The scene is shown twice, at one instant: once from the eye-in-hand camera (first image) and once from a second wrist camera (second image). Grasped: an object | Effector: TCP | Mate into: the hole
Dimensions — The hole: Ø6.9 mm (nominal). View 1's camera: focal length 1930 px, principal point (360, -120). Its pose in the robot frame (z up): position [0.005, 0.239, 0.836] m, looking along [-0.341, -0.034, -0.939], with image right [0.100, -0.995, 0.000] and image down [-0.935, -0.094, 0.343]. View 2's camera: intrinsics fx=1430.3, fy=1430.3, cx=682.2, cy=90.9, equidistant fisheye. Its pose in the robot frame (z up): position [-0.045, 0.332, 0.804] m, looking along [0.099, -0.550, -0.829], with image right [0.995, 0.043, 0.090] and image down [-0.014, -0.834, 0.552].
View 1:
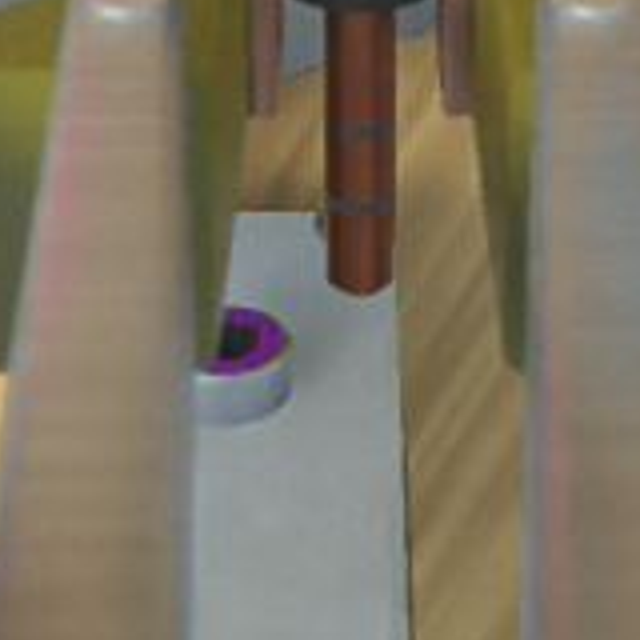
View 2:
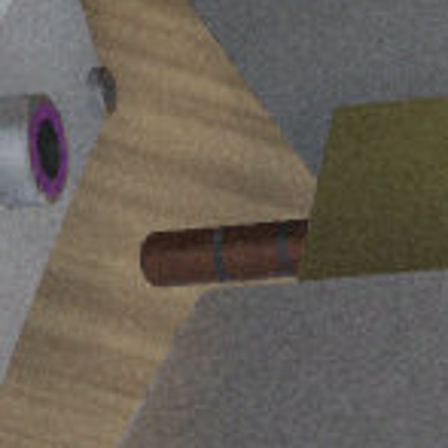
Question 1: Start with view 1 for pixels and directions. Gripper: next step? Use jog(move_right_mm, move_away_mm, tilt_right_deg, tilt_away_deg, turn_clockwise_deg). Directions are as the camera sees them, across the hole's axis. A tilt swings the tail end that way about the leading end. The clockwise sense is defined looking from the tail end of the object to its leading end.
jog(-12.7, 5.7, 0, 0, 0)
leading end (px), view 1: (360, 283)
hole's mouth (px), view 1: (225, 340)
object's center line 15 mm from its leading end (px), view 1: (360, 137)
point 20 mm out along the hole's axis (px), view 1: (220, 154)
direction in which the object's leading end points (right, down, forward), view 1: [0.00, 0.94, 0.34]
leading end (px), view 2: (146, 260)
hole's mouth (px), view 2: (48, 149)
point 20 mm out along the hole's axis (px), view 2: (214, 132)
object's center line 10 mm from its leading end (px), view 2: (229, 254)
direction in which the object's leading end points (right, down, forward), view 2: [-0.99, 0.10, -0.04]
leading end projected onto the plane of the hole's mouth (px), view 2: (71, 266)
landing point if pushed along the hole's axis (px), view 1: (360, 371)
